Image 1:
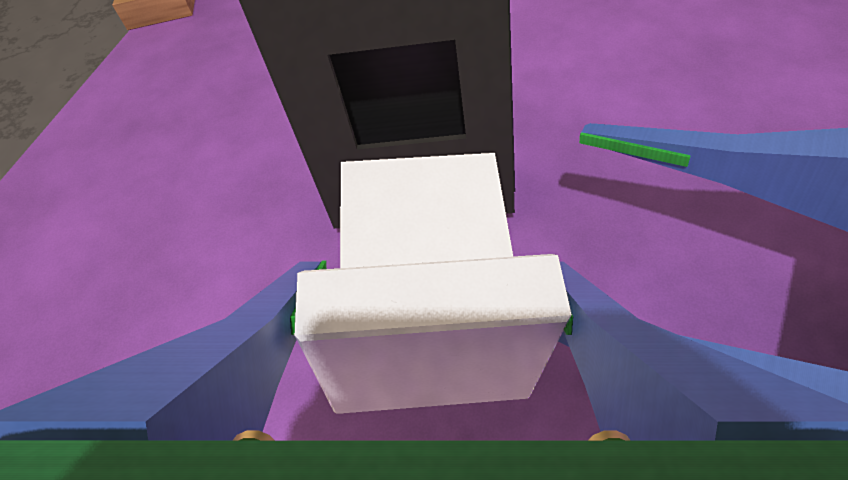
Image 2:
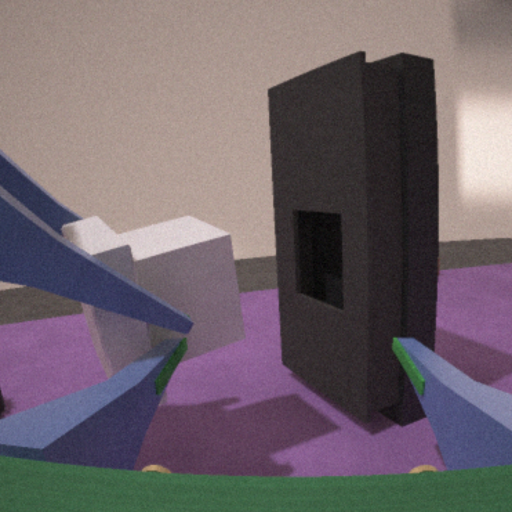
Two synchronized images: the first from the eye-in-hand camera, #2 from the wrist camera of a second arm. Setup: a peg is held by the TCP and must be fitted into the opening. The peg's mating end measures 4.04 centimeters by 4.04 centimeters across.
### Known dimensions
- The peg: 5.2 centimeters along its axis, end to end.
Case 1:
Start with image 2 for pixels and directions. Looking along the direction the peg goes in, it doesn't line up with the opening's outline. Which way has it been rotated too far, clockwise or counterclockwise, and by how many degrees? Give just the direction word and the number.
clockwise 8

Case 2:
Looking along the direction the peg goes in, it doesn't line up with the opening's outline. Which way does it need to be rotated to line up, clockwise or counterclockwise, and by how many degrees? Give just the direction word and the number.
counterclockwise 8

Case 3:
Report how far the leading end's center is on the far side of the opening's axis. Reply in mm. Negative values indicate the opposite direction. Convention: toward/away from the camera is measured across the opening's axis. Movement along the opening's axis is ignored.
-7.0

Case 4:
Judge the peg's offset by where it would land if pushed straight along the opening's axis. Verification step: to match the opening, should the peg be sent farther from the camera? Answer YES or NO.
YES

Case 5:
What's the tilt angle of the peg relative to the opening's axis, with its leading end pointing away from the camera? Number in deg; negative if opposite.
+2
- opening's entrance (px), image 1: [401, 99]
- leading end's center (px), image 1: [419, 202]
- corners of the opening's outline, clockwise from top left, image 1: [327, 54], [455, 39], [466, 138], [356, 149]
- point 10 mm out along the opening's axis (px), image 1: [400, 118]
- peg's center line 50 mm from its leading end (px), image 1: [433, 367]
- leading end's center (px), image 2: [215, 273]
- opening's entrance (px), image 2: [316, 258]
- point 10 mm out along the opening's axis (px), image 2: [297, 260]
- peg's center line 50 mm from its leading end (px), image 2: [92, 313]
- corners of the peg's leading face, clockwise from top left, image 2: [189, 215], [230, 234], [245, 338], [204, 303]
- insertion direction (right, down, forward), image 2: [0.88, -0.17, 0.43]
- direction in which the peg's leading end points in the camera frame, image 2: [0.84, -0.31, 0.44]
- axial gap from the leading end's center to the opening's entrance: 49.9 mm
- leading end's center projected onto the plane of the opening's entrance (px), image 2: [324, 257]
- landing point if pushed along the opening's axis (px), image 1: [420, 95]
